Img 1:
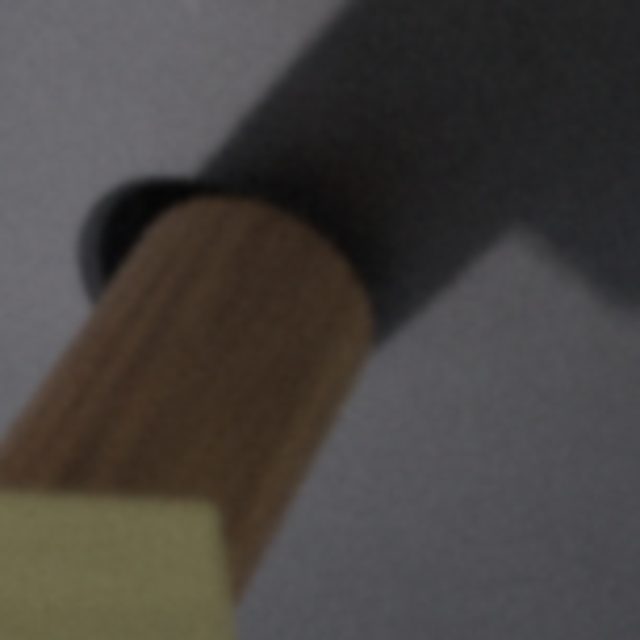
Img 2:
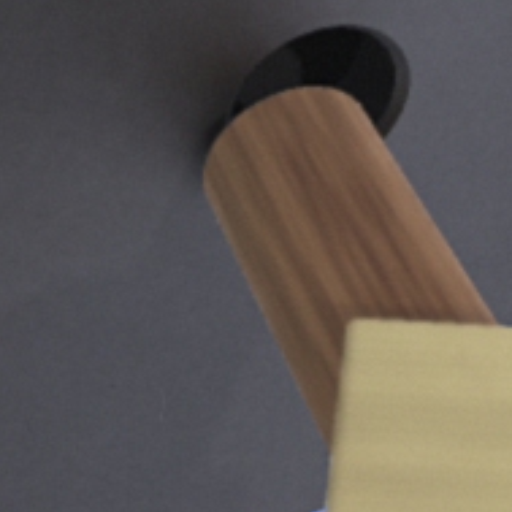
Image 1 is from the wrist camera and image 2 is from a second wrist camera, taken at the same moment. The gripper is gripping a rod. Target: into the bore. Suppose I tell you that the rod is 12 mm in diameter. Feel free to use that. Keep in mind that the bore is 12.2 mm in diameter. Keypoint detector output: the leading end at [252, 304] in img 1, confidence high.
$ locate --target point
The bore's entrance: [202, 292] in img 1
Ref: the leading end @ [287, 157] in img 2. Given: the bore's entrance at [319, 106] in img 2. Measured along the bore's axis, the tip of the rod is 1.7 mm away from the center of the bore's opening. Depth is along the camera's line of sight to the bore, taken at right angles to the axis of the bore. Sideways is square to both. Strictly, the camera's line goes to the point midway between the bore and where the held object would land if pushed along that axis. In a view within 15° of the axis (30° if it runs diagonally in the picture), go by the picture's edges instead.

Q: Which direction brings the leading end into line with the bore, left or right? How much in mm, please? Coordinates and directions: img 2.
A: 3.6 mm right
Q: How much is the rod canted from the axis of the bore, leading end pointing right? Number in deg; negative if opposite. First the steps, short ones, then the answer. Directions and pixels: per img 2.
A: Leading end at [287, 157]
10 mm back along its center line: [344, 258]
If it were straight, that would be at [344, 257]
The difference has a component of 1.1 px left
At about 16.1 px/mm, that's 1.1 / 16.1 = 0.1 mm
Its rear end leans asin(0.1 / 10) = 1° that way, so its leading end points right
Answer: 1
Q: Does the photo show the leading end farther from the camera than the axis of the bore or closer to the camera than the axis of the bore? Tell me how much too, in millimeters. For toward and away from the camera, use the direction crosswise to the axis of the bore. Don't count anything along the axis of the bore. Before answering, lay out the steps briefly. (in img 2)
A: Img 2: leading end at [287, 157], bore at [319, 106]
Img 1: leading end at [252, 304], bore at [202, 292]
Let g be the gap along the axis, d the offset away from img 2's camera, and s the offset to the right in img 2
s ≈ -3.6 mm
In img 2 it looks 1.8 mm out along the axis: 0.71 g + 0.7 d + 0.02 s = 1.8
In img 1 it looks -0.9 mm out along the axis: 0.7 g - 0.56 d + 0.45 s = -0.9
Solving: g = 1.7 mm, d = 0.9 mm
Answer: 0.9 mm farther
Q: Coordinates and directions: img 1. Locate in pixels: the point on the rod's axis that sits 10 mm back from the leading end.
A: [171, 434]
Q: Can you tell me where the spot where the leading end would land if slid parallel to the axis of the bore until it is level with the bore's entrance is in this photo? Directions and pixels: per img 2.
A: [278, 141]
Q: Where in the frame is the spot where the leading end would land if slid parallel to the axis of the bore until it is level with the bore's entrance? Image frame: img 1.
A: [265, 282]
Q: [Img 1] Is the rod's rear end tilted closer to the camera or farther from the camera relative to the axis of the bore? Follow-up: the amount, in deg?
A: 1 degree closer
